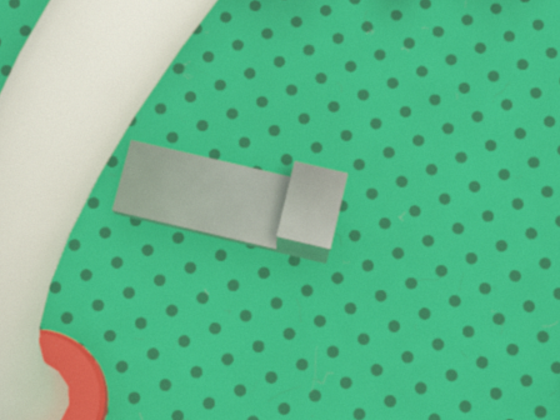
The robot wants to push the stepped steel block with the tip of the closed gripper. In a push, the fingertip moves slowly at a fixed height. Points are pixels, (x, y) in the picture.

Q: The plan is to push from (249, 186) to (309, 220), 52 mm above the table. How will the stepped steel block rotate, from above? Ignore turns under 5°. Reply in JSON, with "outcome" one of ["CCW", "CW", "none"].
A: {"outcome": "none"}
